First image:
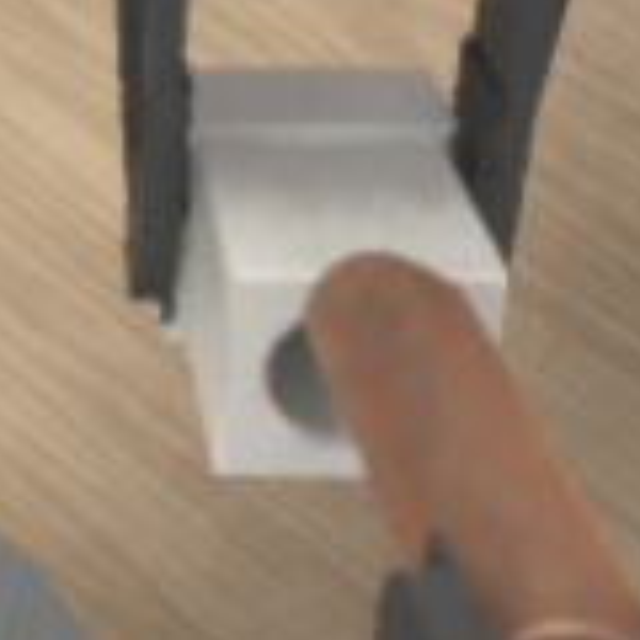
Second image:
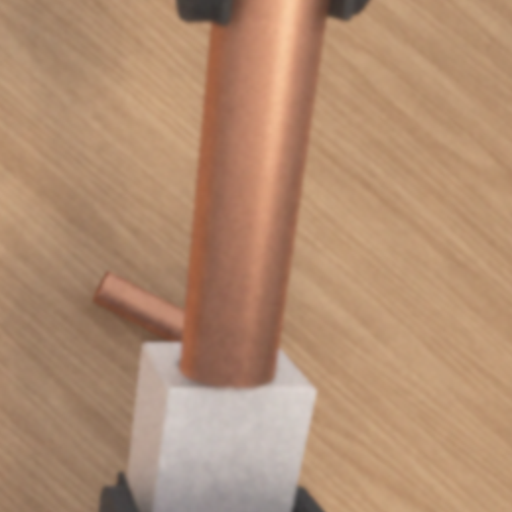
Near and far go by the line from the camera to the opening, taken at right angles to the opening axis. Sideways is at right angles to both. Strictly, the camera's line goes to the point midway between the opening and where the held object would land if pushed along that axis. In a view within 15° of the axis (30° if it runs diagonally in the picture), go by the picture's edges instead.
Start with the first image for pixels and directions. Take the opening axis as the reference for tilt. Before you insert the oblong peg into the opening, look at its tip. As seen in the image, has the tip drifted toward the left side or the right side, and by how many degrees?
The left side, 2 degrees
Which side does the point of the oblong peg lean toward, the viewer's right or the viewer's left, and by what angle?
The viewer's left, 2°
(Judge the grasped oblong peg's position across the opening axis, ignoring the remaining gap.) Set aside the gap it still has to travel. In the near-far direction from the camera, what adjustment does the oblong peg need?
Move it farther from the camera.
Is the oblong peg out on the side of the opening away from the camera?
No
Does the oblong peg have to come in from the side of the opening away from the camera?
No
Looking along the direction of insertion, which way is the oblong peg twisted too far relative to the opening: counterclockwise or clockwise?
clockwise
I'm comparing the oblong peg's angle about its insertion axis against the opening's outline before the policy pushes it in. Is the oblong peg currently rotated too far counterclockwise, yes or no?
No.
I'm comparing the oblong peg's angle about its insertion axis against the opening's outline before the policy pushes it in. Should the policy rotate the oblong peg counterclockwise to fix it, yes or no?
Yes.
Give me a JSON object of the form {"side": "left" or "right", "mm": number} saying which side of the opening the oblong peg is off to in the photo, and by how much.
{"side": "right", "mm": 3.6}
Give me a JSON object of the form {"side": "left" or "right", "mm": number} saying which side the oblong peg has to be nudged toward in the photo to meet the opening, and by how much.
{"side": "left", "mm": 3.6}
